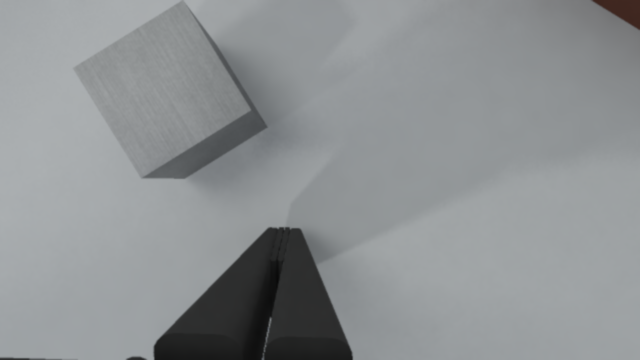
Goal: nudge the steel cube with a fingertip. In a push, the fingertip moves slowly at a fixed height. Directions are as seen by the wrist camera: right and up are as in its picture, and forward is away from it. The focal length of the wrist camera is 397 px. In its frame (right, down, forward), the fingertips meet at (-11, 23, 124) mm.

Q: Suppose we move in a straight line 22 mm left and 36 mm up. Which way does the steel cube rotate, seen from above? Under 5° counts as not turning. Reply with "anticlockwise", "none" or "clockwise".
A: none
